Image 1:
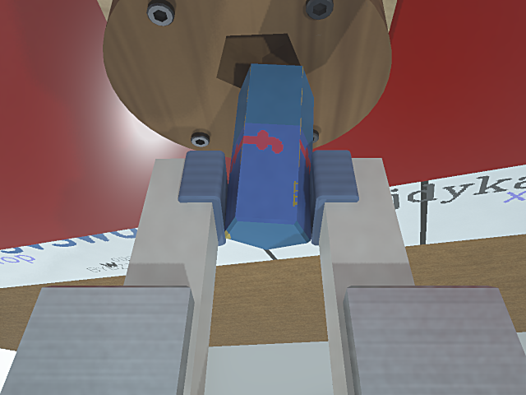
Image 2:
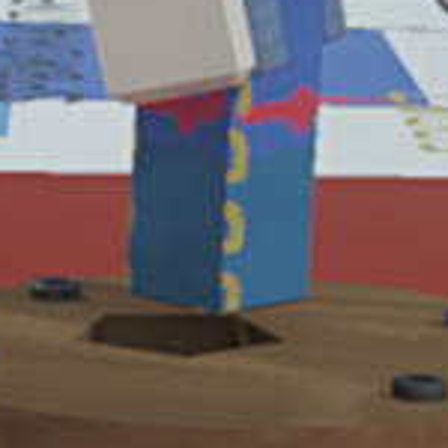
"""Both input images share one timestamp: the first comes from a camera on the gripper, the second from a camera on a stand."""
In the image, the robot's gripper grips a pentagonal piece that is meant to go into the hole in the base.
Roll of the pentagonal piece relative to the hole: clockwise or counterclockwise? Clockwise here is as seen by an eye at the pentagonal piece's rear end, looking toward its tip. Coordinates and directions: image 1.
Clockwise
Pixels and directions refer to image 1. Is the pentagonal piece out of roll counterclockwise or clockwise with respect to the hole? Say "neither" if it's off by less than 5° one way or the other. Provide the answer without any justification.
neither
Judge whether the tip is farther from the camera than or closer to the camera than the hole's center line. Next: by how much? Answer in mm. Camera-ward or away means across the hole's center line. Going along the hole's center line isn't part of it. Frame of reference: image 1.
3.0 mm farther
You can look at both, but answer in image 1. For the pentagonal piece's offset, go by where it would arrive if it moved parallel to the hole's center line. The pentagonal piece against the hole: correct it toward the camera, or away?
toward the camera
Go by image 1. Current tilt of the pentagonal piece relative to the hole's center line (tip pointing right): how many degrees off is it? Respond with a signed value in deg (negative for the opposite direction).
+4
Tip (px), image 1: (276, 86)
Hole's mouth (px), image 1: (259, 65)
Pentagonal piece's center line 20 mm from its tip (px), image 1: (271, 152)
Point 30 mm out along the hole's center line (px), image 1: (258, 165)
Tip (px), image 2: (215, 291)
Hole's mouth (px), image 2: (177, 333)
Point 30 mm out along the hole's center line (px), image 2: (183, 60)
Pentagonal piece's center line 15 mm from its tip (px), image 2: (222, 159)
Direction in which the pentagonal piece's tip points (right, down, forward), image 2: [-0.07, 0.96, 0.28]
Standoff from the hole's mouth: 4.1 mm
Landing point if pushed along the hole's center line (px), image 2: (214, 327)
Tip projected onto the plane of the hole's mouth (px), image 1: (276, 74)
